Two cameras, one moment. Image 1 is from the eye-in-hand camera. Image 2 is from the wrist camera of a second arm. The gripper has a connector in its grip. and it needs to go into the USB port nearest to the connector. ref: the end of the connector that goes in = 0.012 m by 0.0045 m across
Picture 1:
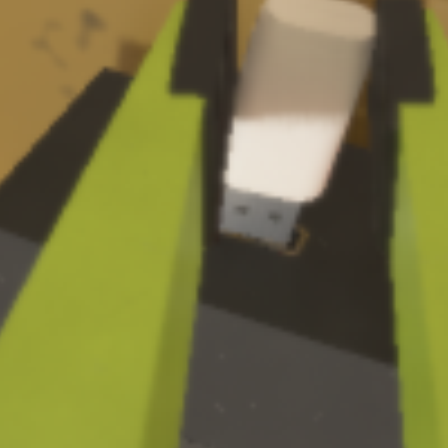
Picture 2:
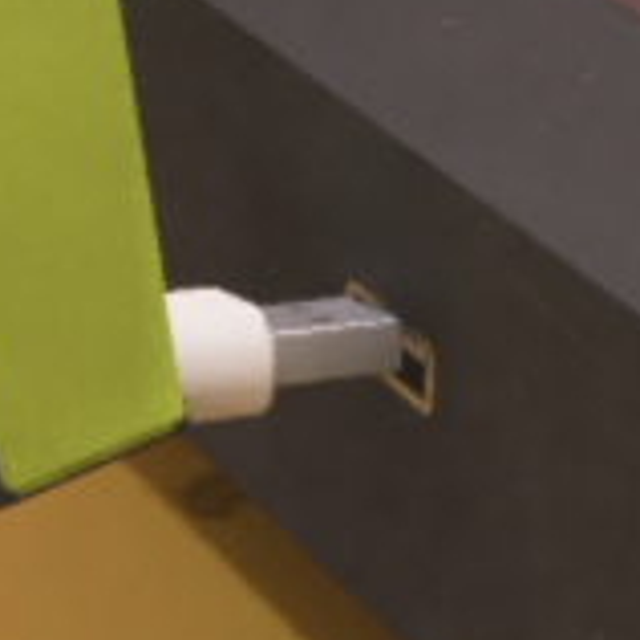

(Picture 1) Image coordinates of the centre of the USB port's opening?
(261, 229)
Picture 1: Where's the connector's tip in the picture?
(251, 226)
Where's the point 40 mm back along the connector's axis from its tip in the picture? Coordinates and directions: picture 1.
(315, 36)
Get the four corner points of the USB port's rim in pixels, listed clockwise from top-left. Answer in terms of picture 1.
(230, 208), (303, 232), (293, 251), (219, 227)
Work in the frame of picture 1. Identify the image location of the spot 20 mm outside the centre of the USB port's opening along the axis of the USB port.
(276, 131)
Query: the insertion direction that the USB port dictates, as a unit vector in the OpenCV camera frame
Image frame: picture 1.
[-0.16, 0.87, 0.47]
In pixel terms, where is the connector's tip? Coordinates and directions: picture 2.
(374, 333)
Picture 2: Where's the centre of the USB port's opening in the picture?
(389, 346)
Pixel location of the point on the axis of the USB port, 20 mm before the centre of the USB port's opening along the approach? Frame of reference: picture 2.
(181, 403)
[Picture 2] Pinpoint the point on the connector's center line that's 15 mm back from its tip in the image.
(207, 353)
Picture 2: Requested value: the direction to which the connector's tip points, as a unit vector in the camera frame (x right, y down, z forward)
[0.89, -0.13, 0.43]
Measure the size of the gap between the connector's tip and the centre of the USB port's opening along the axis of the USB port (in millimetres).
2.1 mm
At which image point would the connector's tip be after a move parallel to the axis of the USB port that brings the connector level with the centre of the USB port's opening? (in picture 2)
(395, 327)
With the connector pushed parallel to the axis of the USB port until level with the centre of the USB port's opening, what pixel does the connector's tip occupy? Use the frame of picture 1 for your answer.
(250, 236)
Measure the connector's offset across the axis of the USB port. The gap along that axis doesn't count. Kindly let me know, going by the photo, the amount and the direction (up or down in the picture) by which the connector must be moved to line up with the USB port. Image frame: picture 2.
Down, 1.4 mm
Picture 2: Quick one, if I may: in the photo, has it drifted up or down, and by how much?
Up, 1.4 mm
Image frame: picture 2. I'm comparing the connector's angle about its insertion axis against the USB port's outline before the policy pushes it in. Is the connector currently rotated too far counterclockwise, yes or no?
Yes.
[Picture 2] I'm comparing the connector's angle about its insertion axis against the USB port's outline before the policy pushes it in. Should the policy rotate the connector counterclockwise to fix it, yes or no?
No.
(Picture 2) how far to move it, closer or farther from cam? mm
farther, 2.2 mm
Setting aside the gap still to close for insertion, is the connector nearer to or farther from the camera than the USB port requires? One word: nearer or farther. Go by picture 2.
nearer
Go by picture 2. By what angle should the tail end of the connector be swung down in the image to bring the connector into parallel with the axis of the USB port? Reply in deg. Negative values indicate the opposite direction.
8
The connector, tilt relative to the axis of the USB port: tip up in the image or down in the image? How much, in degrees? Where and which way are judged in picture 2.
Down, 8°
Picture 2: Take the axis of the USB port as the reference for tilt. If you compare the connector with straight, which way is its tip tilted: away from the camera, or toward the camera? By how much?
Toward the camera, 5 degrees
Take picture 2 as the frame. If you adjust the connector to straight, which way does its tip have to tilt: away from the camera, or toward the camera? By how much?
Away from the camera, 5 degrees
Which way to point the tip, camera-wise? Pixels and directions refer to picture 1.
Toward the camera.
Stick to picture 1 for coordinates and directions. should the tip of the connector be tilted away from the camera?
no
